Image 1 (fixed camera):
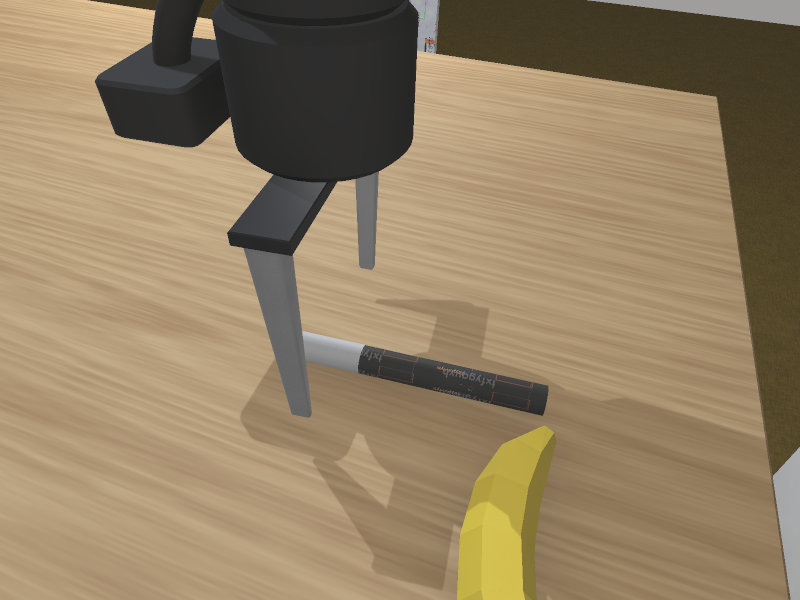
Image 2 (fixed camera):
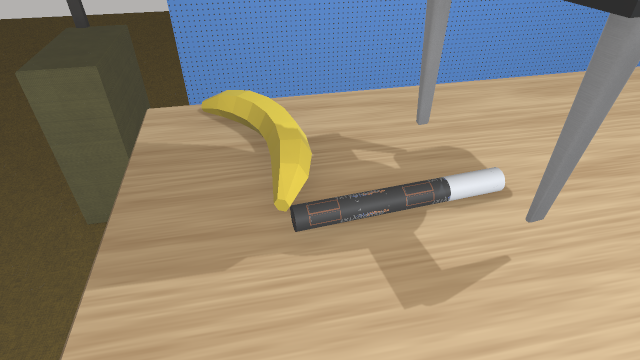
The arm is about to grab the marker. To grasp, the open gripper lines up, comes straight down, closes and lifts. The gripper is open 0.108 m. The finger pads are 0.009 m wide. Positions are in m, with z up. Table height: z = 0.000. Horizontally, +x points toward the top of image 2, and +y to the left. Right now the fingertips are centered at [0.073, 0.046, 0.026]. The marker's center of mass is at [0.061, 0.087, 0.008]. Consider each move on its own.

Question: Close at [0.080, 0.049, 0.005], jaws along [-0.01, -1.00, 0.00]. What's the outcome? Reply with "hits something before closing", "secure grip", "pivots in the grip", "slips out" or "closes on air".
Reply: slips out

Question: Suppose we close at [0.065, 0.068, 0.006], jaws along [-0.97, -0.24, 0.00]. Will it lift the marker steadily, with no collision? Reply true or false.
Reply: true

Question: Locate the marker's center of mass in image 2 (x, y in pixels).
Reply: [401, 197]
